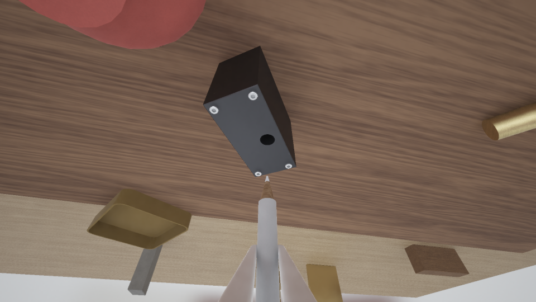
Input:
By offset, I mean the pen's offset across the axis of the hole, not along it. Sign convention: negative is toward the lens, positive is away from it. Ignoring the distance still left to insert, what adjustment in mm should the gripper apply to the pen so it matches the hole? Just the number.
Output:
-6
